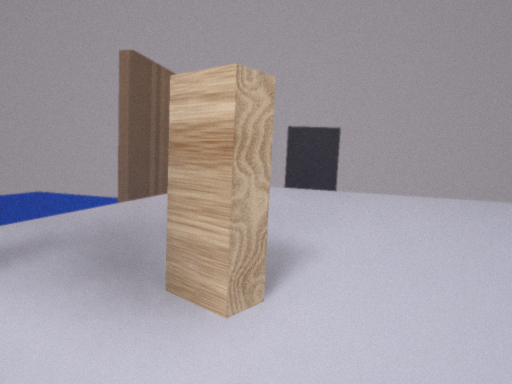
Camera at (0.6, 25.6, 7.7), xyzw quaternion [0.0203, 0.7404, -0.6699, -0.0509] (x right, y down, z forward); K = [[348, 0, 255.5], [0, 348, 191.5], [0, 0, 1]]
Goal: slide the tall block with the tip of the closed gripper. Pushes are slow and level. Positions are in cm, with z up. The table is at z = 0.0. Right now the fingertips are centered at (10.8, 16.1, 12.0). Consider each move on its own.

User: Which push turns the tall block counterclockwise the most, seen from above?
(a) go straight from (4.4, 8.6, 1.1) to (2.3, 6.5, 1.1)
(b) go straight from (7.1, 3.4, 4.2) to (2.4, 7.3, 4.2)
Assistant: (b)

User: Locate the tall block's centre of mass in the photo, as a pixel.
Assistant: (217, 189)
